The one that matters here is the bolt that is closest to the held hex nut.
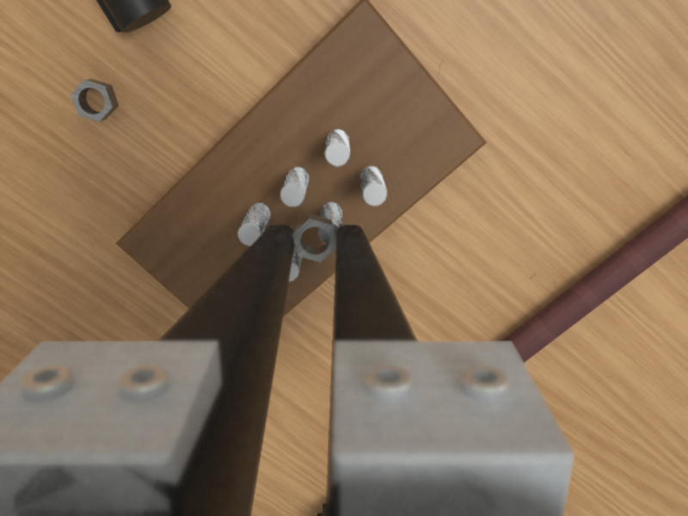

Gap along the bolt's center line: 0.4 mm
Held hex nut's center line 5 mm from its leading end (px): [315, 240]
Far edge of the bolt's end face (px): [328, 245]
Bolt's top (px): [330, 233]
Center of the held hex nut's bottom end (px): [315, 234]
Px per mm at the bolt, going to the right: 4.1
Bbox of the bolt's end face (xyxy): [318, 222, 341, 244]
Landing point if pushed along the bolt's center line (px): [315, 234]
